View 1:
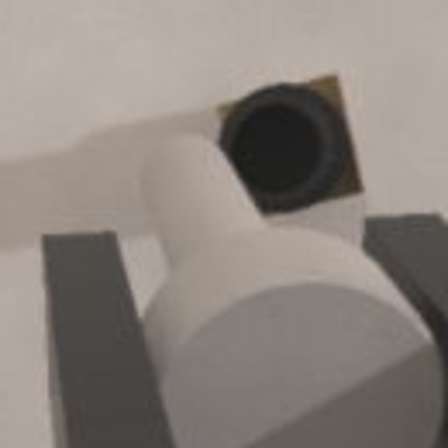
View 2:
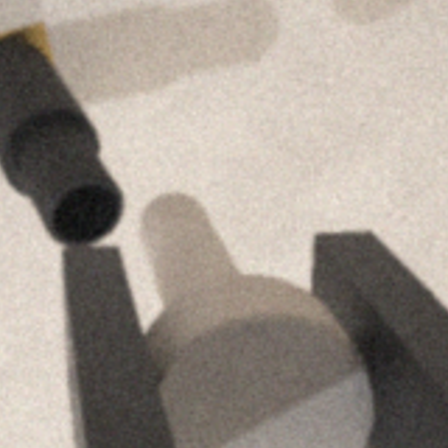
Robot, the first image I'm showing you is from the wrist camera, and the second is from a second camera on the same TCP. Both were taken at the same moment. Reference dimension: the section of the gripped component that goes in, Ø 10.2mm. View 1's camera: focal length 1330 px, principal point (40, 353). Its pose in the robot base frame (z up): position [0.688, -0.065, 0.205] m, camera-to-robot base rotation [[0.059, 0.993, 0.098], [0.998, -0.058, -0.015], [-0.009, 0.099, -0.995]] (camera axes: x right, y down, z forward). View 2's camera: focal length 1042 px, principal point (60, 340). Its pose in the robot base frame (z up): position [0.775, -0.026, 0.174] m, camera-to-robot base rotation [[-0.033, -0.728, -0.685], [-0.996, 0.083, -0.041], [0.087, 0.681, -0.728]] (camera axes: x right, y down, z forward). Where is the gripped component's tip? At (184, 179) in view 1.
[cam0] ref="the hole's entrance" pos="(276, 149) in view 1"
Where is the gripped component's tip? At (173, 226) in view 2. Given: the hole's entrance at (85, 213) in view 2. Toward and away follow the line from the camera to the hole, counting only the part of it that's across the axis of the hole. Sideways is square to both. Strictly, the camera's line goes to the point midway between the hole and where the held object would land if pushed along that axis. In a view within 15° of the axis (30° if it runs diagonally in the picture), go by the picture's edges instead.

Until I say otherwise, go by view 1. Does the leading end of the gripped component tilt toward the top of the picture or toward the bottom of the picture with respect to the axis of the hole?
Up
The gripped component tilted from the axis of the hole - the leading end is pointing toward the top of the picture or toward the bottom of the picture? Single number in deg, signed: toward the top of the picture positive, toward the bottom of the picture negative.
+16
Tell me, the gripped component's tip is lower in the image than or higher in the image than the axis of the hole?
Lower
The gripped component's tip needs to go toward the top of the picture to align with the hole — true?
Yes
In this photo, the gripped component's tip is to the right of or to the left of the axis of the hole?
Left
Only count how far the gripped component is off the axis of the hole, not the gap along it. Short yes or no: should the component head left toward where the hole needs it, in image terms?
No
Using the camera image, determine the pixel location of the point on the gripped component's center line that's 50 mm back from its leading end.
(274, 367)
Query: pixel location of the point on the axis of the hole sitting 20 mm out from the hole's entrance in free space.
(267, 149)
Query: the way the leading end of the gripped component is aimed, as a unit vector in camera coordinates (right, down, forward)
[-0.04, -0.41, 0.91]
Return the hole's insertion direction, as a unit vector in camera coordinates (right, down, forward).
[0.22, -0.15, 0.96]
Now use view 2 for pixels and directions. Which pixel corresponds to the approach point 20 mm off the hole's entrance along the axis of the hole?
(130, 290)
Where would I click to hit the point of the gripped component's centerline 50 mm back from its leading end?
(242, 381)
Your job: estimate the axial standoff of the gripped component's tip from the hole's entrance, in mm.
11.2 mm
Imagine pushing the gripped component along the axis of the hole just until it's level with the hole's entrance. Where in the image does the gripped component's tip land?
(145, 186)
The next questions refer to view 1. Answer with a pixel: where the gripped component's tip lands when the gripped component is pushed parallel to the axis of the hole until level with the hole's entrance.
(195, 176)
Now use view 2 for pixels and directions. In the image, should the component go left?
Yes
